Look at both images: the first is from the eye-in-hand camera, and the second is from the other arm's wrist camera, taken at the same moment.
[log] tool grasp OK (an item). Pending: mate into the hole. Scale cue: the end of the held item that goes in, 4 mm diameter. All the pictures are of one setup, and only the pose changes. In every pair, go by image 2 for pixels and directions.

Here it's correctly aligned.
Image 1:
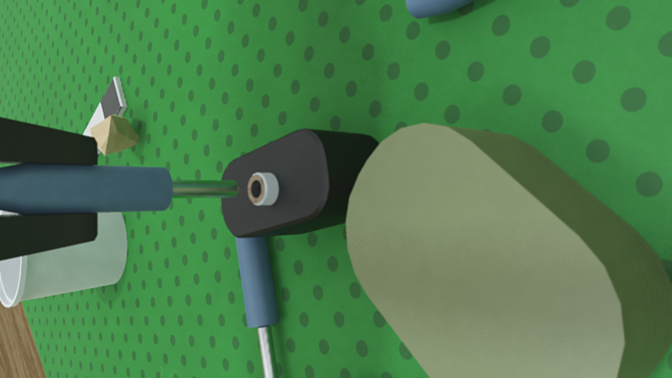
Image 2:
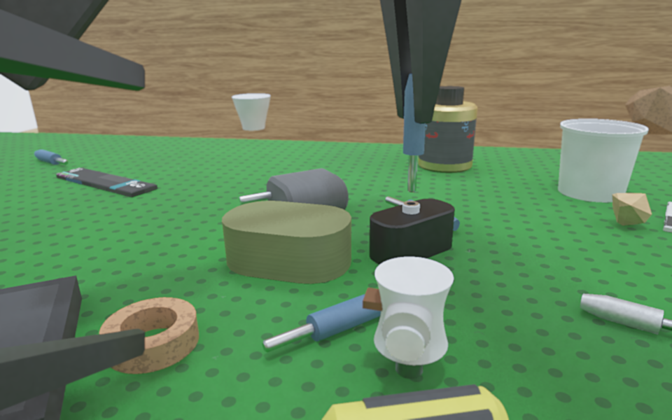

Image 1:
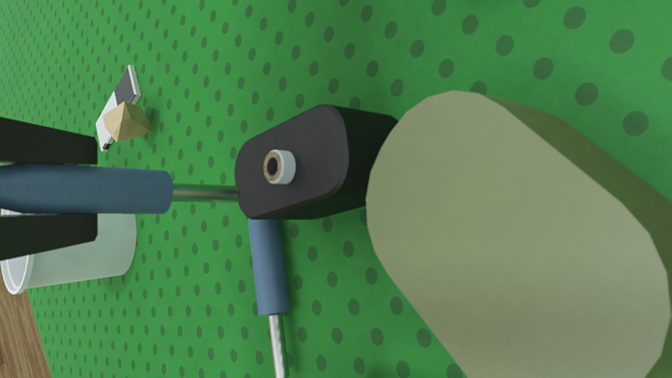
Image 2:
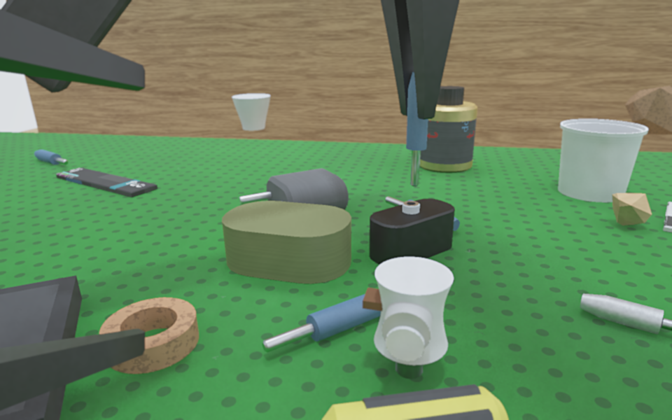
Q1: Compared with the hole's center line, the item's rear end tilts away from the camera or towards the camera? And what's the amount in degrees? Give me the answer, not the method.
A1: 0°
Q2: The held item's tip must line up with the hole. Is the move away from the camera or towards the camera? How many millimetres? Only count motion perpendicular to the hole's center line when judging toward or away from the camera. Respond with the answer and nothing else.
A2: 8.6 mm towards

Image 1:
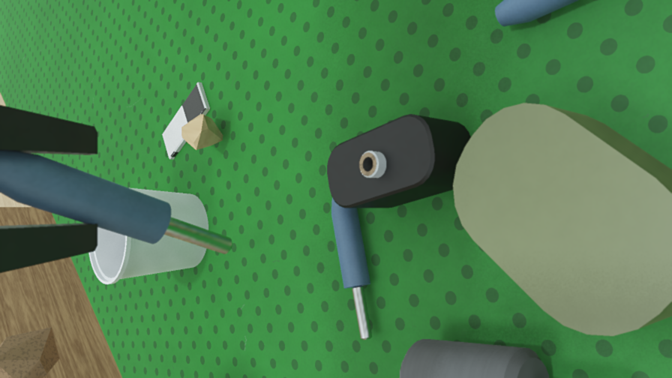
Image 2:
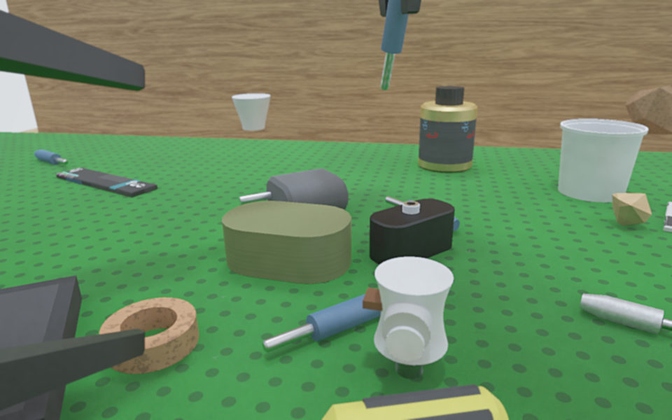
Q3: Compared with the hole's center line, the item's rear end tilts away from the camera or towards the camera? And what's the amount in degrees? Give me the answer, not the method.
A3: 16° towards
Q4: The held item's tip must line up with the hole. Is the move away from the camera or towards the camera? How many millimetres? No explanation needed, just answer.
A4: 17.0 mm towards
